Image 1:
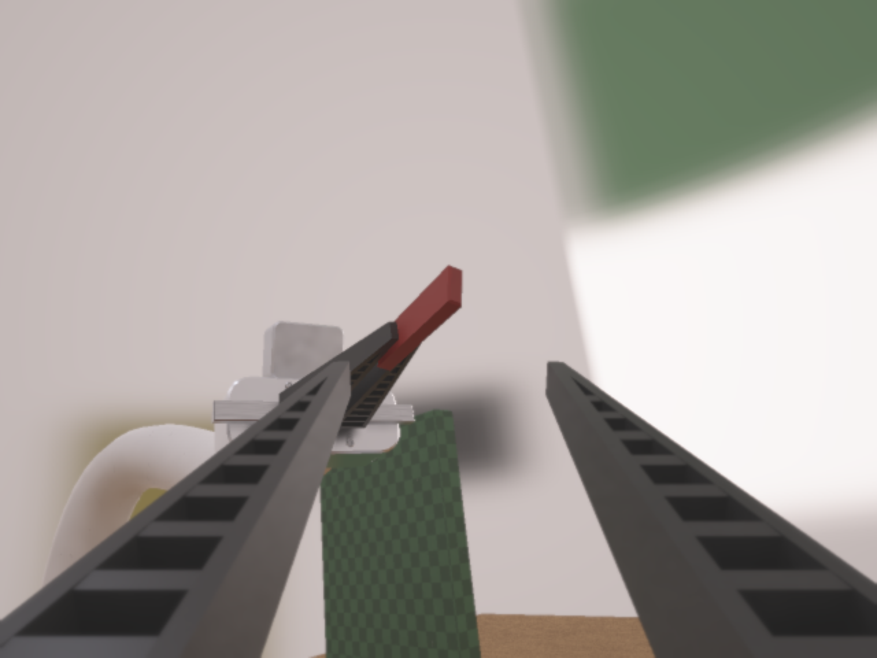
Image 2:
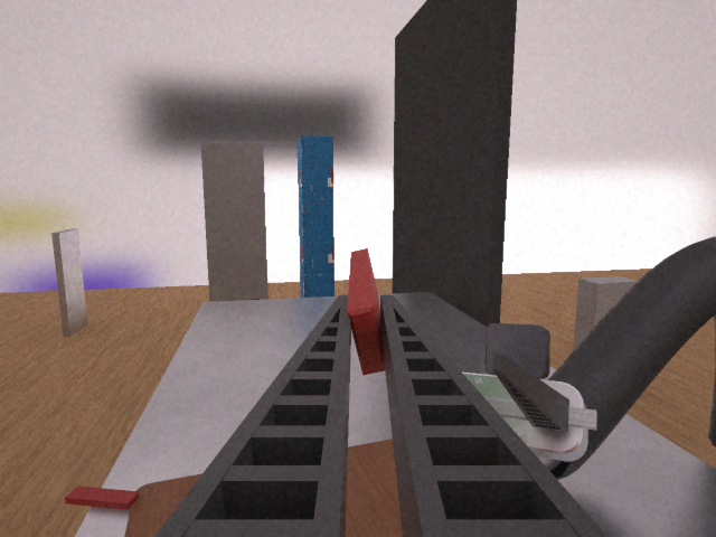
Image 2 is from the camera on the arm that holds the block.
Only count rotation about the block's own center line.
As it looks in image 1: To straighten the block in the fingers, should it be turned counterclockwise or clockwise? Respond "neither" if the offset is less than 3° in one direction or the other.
Counterclockwise

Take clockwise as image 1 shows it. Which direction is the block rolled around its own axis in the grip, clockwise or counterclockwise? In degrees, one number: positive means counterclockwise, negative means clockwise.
-13

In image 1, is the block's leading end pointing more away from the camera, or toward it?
Toward
